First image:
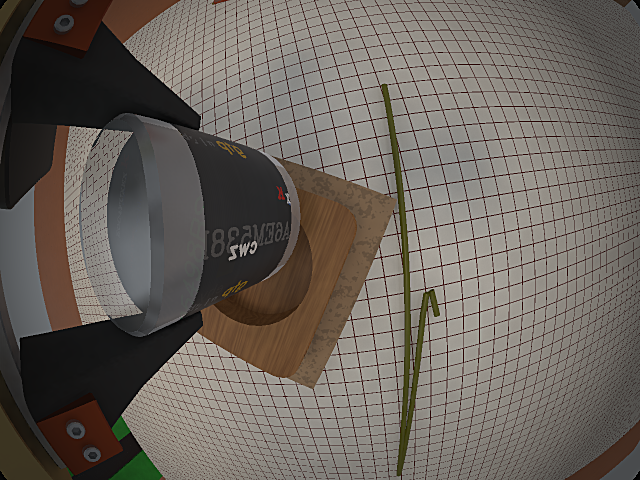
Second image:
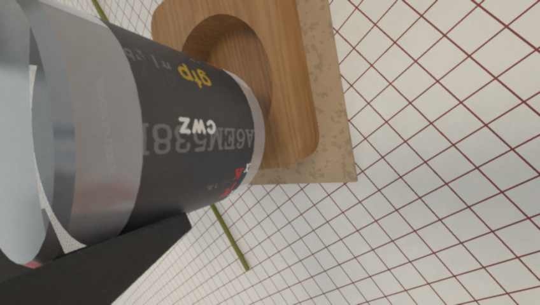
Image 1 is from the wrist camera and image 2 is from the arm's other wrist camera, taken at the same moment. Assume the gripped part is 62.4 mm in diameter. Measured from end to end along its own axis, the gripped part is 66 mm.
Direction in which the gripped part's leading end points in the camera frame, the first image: [0.34, -0.12, 0.93]
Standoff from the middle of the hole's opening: 13.4 mm
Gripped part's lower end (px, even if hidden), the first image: (241, 216)
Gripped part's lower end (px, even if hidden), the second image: (211, 136)
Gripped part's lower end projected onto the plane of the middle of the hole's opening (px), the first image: (254, 216)
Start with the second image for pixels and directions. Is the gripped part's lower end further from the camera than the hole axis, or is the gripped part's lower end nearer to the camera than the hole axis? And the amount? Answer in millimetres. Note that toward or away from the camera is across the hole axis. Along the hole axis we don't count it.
Nearer, 7.9 mm
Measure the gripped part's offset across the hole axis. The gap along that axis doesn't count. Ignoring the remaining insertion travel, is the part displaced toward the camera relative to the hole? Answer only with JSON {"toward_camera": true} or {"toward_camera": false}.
{"toward_camera": true}
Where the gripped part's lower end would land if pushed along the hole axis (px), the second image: (231, 132)
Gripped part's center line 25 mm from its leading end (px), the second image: (165, 135)
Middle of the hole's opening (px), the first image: (246, 261)
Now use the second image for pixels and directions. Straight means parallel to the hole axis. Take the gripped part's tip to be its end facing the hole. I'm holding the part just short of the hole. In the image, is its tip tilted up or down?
Down
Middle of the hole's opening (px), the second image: (216, 90)
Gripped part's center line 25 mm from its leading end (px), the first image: (202, 218)
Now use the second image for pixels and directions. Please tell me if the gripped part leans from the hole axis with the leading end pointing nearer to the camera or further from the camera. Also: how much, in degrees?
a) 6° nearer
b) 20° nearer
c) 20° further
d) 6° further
d
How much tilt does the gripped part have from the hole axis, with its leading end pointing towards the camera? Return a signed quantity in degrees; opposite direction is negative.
-6
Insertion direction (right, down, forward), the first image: [0.19, -0.06, 0.98]
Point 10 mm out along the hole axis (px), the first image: (236, 264)
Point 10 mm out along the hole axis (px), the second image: (201, 89)
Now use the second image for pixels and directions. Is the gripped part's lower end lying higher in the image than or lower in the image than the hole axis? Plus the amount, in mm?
Lower, 22.8 mm
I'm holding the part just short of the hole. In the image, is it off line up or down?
down
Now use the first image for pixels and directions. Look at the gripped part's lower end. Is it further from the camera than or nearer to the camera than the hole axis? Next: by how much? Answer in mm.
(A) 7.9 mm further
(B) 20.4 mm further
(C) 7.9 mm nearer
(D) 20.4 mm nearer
C
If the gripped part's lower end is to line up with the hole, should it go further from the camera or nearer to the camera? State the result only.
Further
